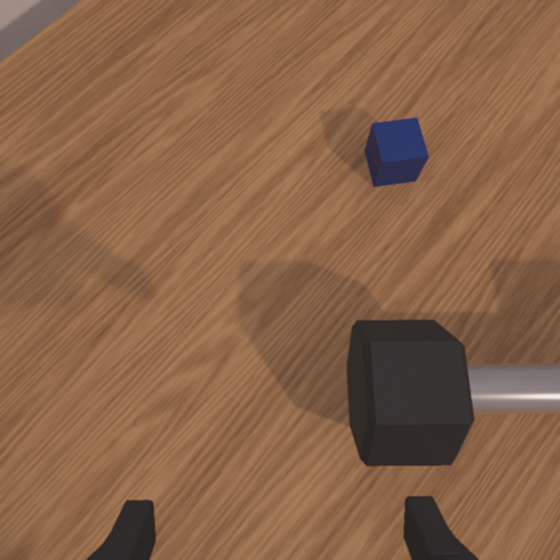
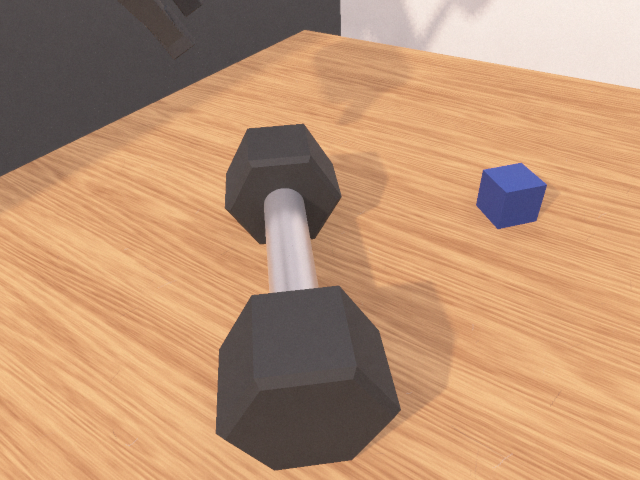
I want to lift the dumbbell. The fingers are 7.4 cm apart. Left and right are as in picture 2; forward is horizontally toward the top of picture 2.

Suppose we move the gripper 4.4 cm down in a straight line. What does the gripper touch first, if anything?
Nothing
